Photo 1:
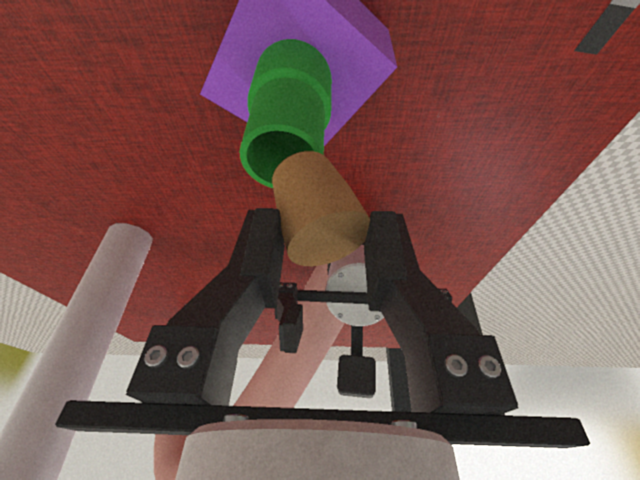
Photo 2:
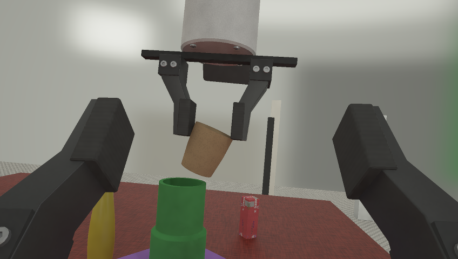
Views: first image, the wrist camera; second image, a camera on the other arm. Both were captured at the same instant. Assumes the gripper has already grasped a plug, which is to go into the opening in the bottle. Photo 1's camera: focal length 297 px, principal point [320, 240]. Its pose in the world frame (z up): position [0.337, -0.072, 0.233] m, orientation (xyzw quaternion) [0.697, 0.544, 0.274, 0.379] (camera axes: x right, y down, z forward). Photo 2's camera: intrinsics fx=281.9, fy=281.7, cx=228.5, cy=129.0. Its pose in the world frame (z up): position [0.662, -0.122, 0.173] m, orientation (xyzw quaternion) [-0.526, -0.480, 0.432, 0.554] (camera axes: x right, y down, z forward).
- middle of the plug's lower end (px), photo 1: [302, 176]
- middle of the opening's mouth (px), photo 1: [281, 161]
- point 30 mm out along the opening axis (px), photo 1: [274, 209]
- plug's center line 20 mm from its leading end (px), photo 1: [316, 209]
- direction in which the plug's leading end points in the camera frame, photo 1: [-0.33, -0.79, 0.52]
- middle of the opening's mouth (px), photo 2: [182, 182]
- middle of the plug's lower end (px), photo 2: [196, 169]
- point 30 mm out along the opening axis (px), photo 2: [185, 146]
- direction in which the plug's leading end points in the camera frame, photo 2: [-0.42, 0.90, 0.06]
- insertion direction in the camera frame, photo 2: [-0.08, 1.00, 0.01]
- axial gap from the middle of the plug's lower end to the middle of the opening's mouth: 11 mm
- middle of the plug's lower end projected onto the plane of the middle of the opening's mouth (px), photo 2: [195, 182]
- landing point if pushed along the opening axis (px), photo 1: [304, 159]
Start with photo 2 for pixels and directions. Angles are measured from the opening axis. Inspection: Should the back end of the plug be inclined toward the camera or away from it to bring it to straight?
The back end should be inclined 5° away from the camera.
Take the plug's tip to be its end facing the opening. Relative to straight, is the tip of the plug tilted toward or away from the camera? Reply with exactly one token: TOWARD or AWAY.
AWAY
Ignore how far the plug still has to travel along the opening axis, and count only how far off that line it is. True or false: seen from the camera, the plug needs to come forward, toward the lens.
False
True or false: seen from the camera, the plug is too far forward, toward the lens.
True
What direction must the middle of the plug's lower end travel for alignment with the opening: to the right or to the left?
left
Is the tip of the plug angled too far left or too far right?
Too far left
